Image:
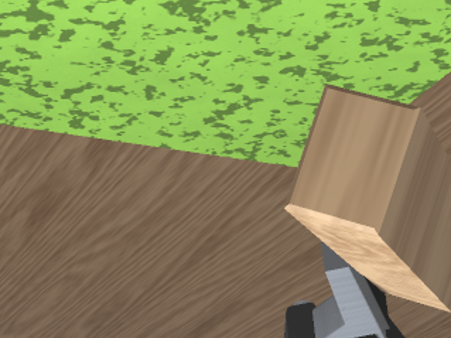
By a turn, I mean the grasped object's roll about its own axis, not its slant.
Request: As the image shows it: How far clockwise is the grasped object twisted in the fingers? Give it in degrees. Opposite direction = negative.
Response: 28
